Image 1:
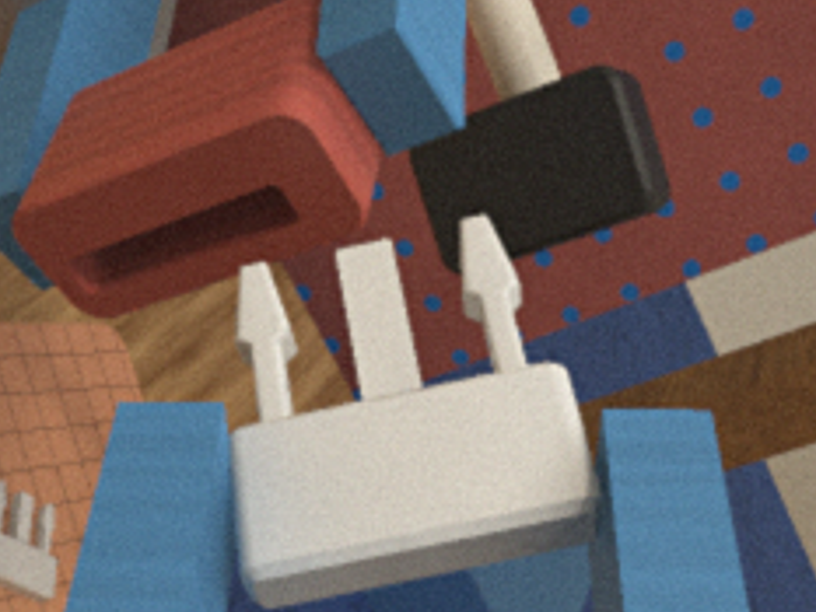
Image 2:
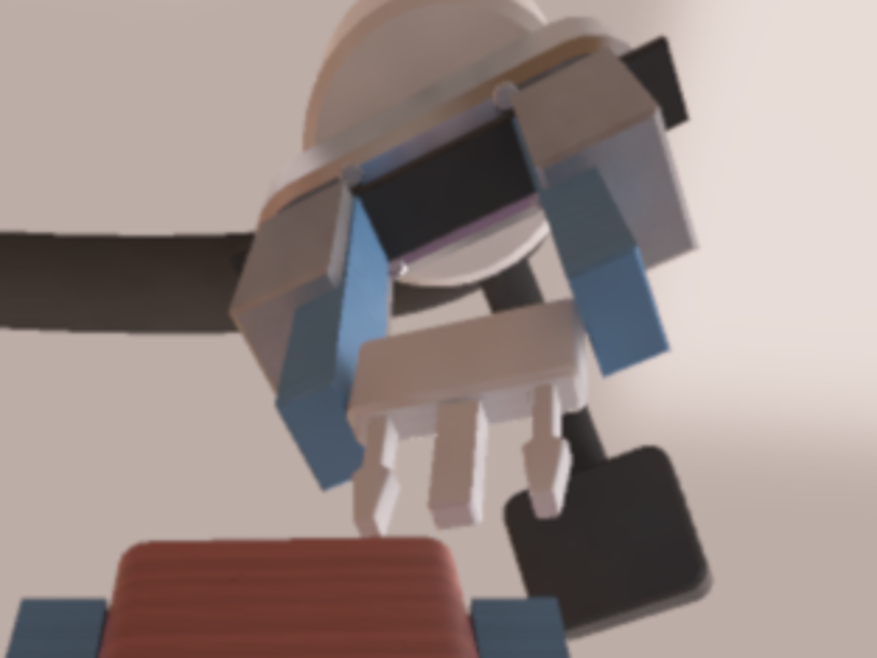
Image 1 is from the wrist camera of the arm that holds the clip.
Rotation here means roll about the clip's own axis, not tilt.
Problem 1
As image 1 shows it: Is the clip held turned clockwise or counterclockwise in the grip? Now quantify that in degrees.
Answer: counterclockwise, 7 deg

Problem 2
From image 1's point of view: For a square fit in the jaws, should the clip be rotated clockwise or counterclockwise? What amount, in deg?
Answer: clockwise, 7 deg
